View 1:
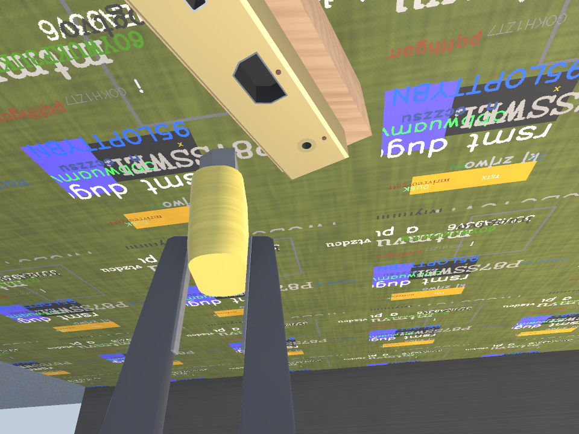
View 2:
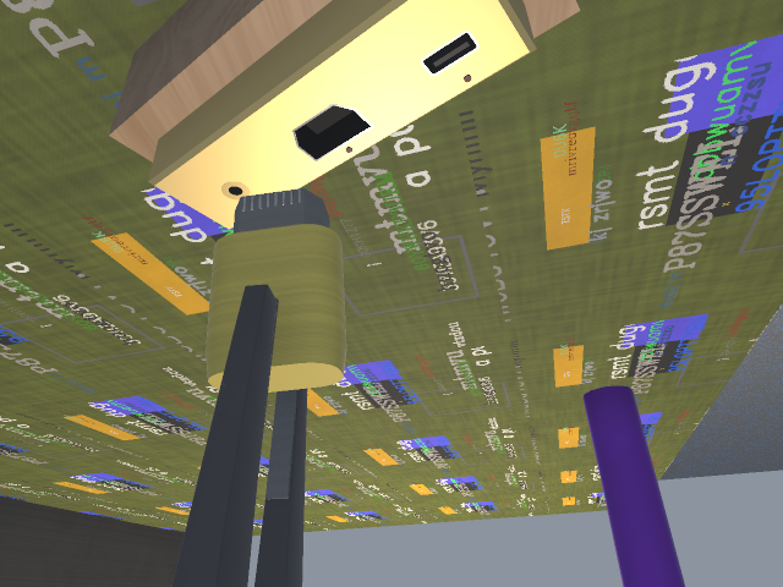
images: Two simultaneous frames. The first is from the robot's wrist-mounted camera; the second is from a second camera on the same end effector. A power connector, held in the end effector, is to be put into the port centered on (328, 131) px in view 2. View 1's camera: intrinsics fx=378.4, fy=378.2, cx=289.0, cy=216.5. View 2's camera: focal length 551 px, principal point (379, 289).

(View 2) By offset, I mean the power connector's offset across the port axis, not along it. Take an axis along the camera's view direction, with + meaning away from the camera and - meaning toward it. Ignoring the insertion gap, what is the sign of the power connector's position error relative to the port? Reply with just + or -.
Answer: -
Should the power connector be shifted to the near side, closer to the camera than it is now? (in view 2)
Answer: No
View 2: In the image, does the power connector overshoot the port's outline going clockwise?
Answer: Yes.
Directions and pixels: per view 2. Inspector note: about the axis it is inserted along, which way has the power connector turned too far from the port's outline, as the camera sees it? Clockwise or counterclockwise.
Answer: clockwise
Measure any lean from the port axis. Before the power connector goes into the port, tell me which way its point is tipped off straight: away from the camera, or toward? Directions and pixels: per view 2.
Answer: Toward
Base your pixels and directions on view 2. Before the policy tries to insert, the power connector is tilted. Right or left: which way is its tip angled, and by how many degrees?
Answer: Left, 3 degrees
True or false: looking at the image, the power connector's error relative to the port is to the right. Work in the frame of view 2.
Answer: False
